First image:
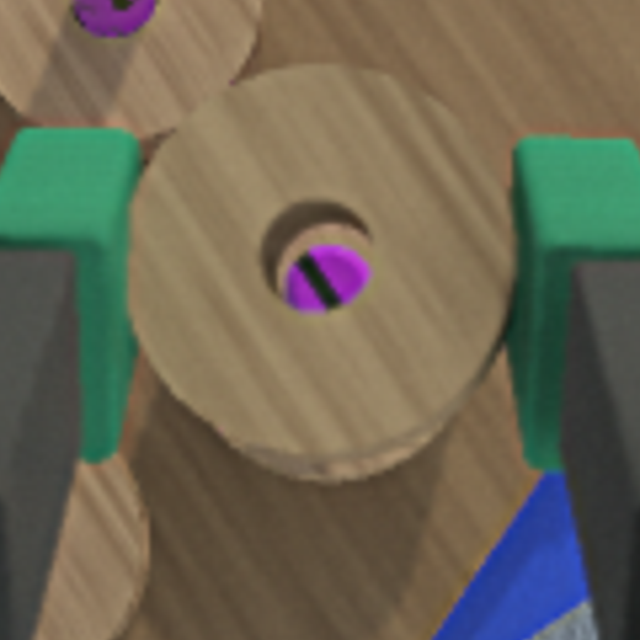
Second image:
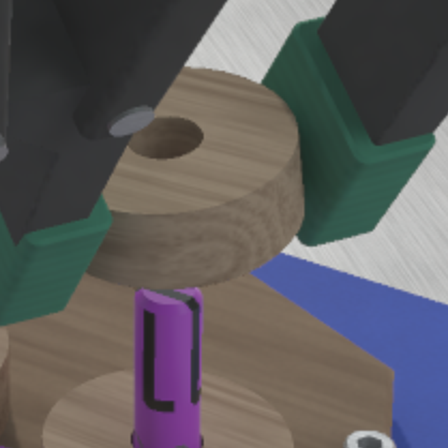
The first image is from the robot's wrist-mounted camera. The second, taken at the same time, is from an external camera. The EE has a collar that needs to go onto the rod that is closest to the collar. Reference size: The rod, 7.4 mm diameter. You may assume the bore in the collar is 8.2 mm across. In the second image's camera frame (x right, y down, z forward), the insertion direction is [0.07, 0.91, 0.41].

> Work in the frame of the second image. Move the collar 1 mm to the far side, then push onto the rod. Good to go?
Not yet. Swing the collar's back end 6 degrees right and 3 degrees to the far side, pivoting on its lower end. Then make that move, and push it straight on.
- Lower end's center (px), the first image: (331, 277)
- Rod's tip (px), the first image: (329, 288)
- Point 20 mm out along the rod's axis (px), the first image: (331, 246)
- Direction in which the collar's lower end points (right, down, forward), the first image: [0.10, 0.17, 0.98]
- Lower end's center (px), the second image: (173, 213)
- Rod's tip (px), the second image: (168, 289)
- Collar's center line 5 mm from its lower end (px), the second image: (168, 175)
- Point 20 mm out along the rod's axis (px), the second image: (170, 134)
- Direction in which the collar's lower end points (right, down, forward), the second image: [0.18, 0.88, 0.44]
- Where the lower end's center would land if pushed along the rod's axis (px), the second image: (172, 293)
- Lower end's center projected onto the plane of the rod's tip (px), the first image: (330, 297)
